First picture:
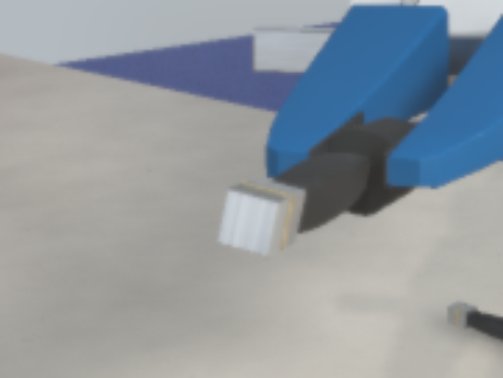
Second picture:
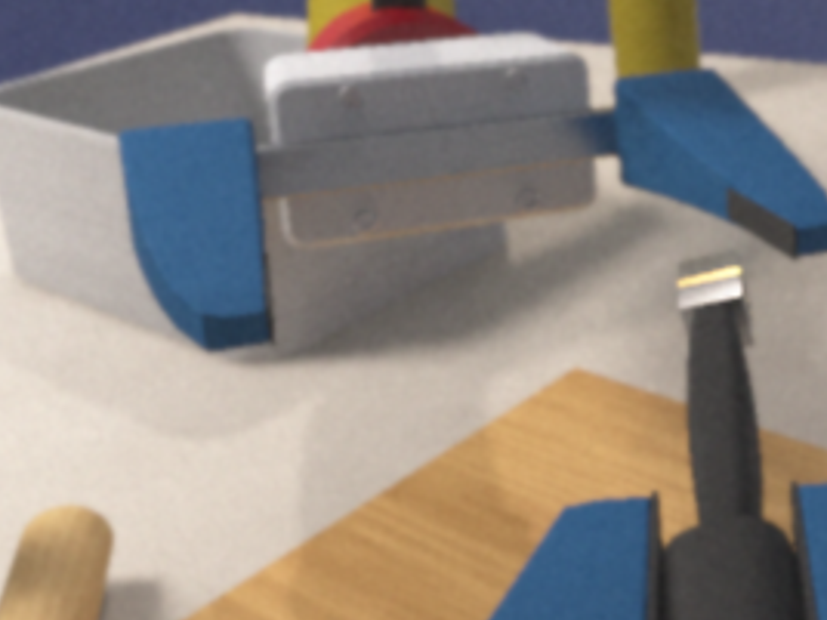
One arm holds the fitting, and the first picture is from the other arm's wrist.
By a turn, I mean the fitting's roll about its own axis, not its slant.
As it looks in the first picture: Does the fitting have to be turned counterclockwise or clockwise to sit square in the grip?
counterclockwise

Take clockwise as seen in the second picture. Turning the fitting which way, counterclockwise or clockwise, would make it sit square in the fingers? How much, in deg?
clockwise, 10.8°

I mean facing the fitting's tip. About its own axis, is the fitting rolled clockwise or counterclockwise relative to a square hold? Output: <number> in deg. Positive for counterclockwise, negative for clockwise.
-10.8
